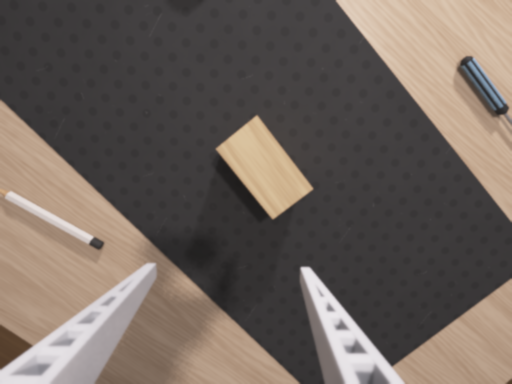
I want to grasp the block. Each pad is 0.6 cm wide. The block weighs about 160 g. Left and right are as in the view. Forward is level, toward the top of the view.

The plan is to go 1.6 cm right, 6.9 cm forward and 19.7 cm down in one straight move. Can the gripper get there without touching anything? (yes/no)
yes
